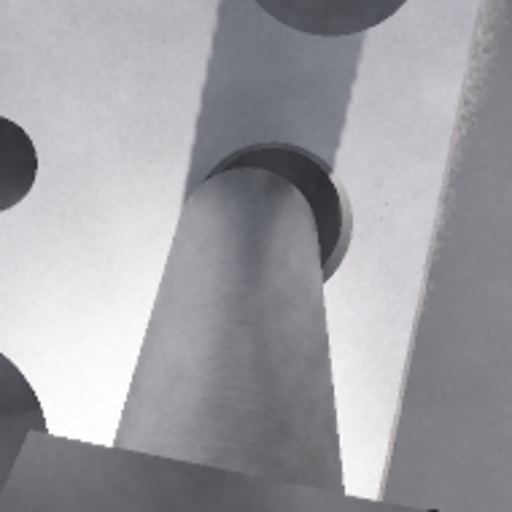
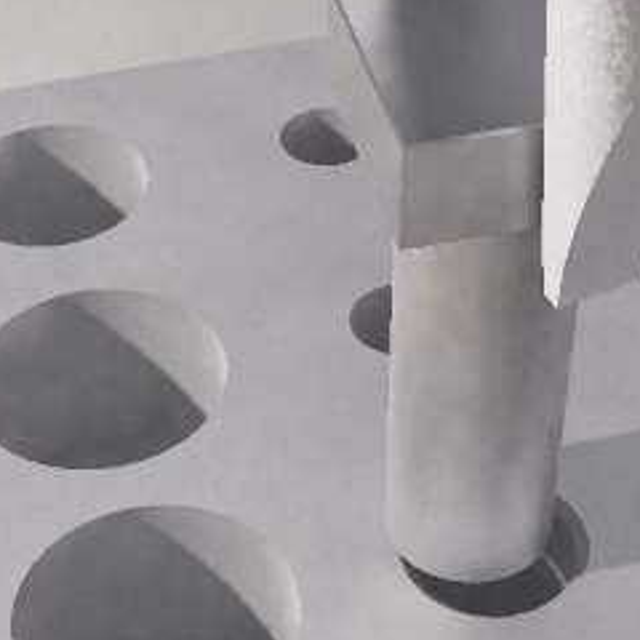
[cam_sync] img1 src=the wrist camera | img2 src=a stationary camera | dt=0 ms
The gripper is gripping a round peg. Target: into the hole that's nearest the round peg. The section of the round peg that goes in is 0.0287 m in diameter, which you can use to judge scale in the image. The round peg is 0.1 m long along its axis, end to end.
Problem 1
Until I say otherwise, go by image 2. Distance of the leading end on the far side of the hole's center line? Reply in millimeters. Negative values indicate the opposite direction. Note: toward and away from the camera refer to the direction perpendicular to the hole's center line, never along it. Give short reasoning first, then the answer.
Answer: Image 2: leading end at x=467, y=526, hole at x=493, y=544
Image 1: leading end at x=247, y=234, hole at x=272, y=222
Let g be the gap along the axis, d the offset away from image 2's camera, and s the offset to the right in image 2
s ≈ -4.6 mm
In image 2 it looks 2.7 mm out along the axis: 0.66 g + 0.75 d + 0.01 s = 2.7
In image 1 it looks 2.3 mm out along the axis: 0.45 g - 0.44 d - 0.78 s = 2.3
Solving: g = 0.4 mm, d = 3.3 mm
=> 3.3
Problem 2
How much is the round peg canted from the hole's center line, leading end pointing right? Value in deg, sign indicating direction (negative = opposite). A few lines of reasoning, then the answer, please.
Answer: Leading end at x=467, y=526
50 mm back along its center line: x=483, y=312
If it were straight, that would be at x=478, y=313
The difference has a component of 5.5 px right
At about 6.47 px/mm, that's 5.5 / 6.47 = 0.9 mm
Its back end leans asin(0.9 / 50) = 1° that way, so its leading end points left
=> -1
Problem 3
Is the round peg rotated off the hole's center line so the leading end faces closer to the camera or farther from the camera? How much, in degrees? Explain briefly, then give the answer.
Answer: Leading end at x=467, y=526
50 mm back along its center line: x=483, y=312
If it were straight, that would be at x=478, y=313
The difference has a component of 1.5 px farther from the camera
At about 4.35 px/mm, that's 1.5 / 4.35 = 0.3 mm
Its back end leans asin(0.3 / 50) = 0° that way
=> 0 degrees
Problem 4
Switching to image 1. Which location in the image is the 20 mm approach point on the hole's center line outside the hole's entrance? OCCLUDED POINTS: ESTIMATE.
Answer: x=271, y=278
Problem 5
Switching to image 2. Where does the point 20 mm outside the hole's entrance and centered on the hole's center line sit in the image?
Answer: x=498, y=464
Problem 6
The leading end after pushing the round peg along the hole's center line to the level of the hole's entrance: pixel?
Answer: x=467, y=528
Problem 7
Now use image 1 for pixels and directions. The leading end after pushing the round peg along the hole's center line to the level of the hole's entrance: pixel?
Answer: x=247, y=233
